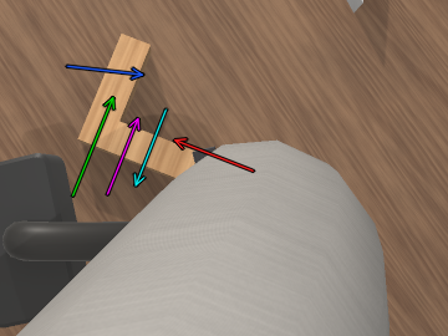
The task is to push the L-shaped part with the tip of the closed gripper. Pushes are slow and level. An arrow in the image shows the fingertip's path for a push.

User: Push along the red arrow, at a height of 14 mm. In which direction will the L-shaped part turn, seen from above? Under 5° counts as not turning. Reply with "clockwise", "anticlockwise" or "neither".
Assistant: neither
